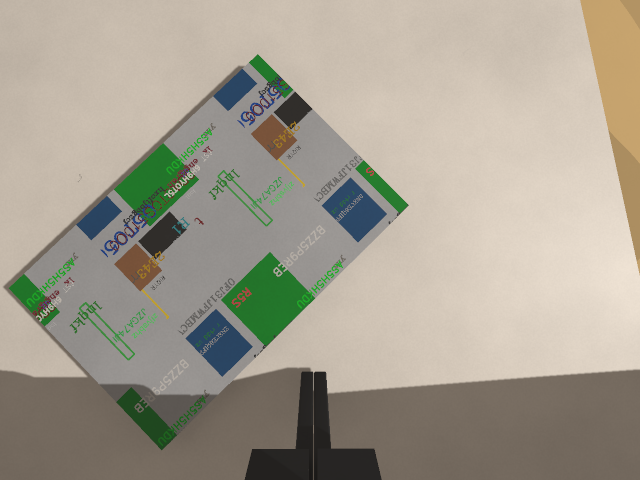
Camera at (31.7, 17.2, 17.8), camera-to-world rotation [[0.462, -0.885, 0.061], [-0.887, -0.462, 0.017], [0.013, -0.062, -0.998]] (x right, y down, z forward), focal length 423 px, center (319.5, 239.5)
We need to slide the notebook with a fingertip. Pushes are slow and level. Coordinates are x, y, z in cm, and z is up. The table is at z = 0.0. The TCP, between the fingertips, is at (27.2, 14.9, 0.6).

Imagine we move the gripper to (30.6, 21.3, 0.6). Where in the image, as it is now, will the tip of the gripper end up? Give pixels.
(212, 242)

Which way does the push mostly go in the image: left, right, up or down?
up

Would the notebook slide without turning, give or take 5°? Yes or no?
Yes
